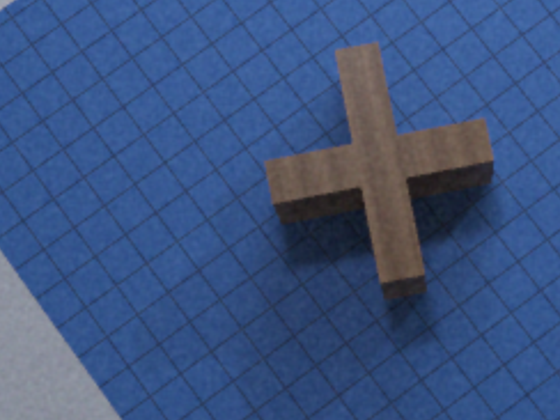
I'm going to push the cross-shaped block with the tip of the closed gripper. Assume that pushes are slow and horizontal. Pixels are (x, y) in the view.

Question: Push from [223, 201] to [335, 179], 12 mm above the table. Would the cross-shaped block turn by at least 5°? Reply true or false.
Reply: false
